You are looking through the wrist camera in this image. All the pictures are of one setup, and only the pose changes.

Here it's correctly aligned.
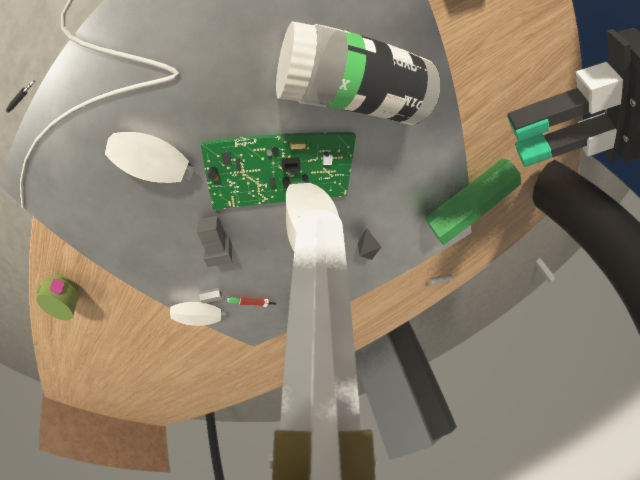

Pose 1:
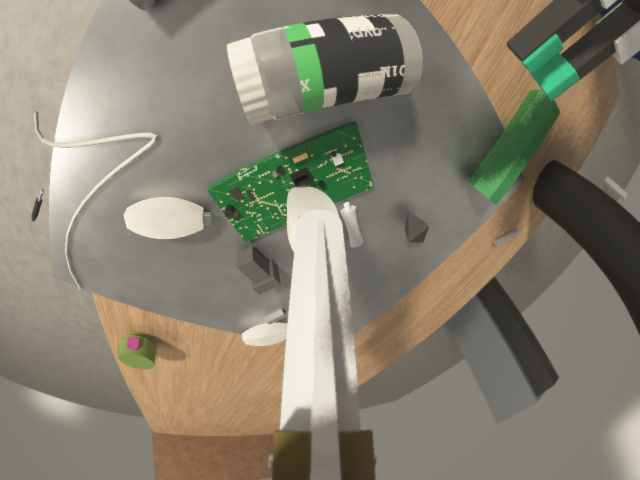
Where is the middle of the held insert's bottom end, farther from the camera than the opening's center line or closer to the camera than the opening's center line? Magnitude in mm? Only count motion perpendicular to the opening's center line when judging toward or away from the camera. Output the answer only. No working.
0 mm

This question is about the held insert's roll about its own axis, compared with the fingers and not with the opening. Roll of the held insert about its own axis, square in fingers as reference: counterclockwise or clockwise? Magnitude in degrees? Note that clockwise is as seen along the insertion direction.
2° clockwise

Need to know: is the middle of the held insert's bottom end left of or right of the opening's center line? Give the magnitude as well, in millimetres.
3 mm left

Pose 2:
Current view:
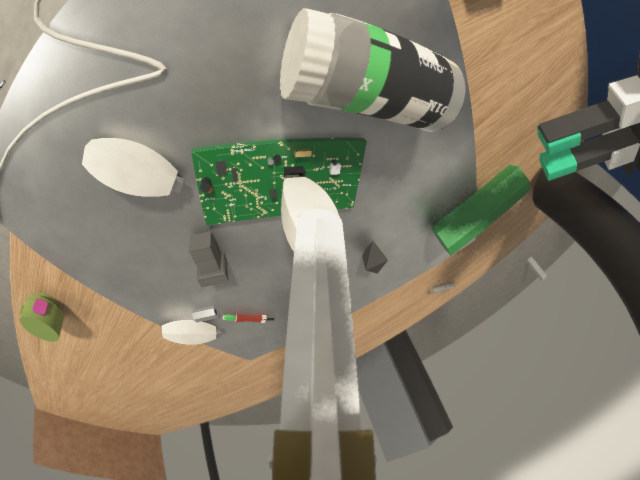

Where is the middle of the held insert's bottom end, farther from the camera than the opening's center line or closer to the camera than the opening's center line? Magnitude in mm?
2 mm closer

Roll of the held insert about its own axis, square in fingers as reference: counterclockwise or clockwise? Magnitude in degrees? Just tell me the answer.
4° clockwise

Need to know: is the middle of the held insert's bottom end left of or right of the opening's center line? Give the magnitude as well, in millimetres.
3 mm left

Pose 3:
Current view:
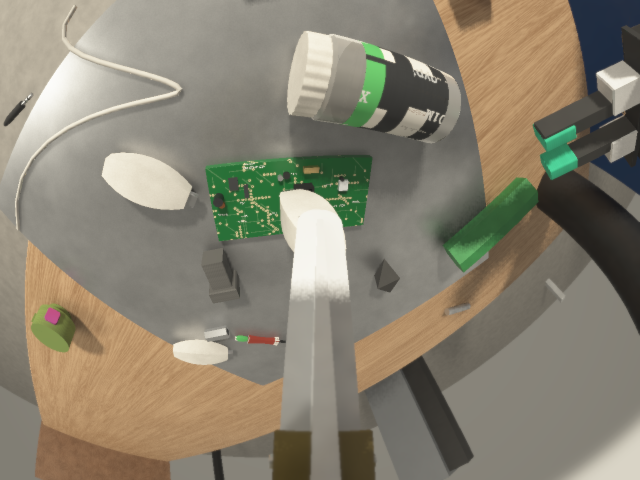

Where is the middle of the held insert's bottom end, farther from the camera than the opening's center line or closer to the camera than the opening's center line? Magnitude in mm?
5 mm closer

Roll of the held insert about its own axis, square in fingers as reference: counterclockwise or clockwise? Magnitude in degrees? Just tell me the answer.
1° clockwise

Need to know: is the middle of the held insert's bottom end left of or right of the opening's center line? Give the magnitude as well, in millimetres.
11 mm left

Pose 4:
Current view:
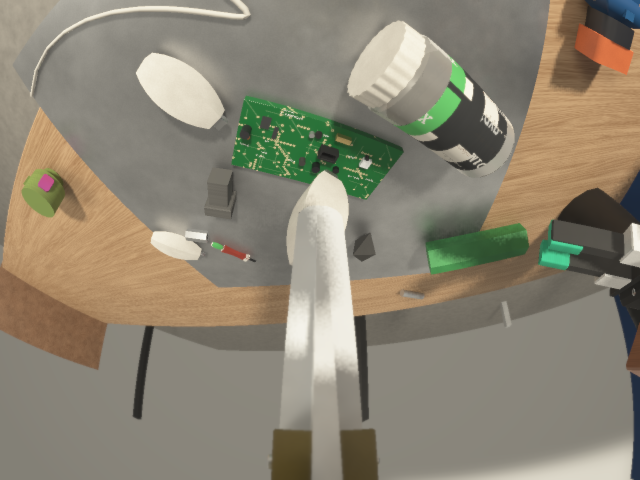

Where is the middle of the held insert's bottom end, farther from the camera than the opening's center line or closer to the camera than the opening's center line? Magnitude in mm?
1 mm farther

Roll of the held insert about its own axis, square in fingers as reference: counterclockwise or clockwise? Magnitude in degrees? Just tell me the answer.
29° clockwise

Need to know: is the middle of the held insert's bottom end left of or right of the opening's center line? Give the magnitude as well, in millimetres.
1 mm right

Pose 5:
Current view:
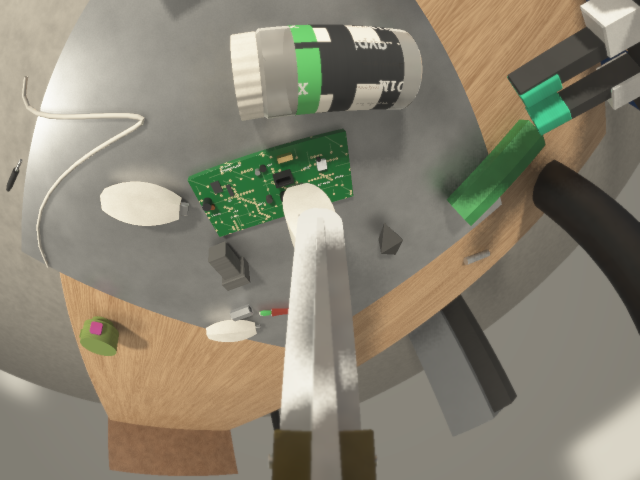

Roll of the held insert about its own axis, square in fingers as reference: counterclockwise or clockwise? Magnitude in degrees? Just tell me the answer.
11° counterclockwise

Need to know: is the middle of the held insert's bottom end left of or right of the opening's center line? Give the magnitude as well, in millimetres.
7 mm right

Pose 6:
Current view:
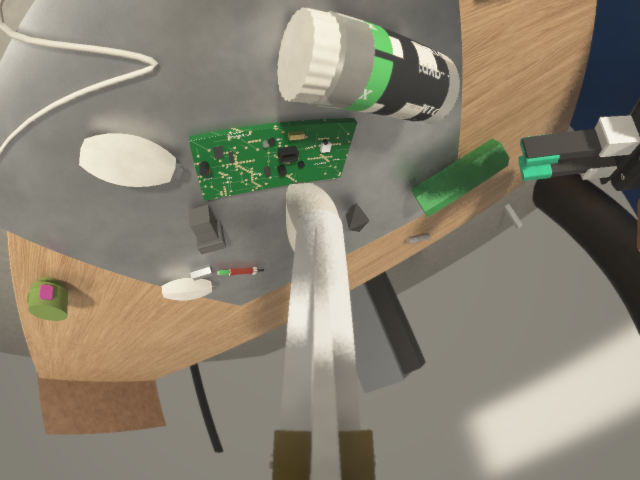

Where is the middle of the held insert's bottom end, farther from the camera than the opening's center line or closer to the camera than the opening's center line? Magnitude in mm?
6 mm farther

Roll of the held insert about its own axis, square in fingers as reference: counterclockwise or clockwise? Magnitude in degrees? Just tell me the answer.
0°

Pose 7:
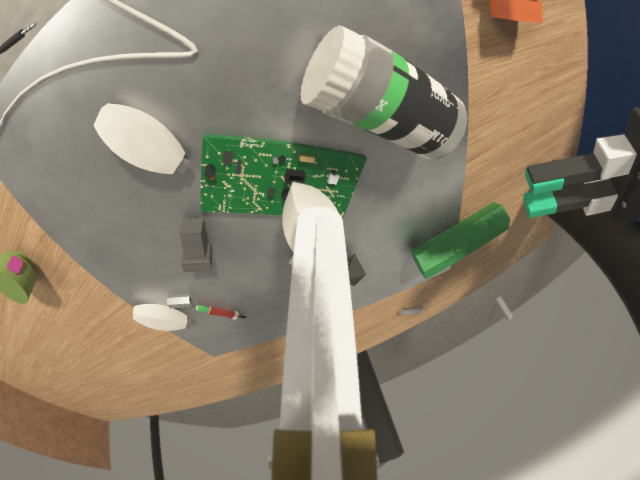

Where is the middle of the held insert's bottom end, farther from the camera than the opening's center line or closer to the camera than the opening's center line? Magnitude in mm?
0 mm

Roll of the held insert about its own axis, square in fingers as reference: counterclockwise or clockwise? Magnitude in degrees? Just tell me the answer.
19° clockwise

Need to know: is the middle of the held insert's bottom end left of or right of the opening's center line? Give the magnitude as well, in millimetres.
0 mm
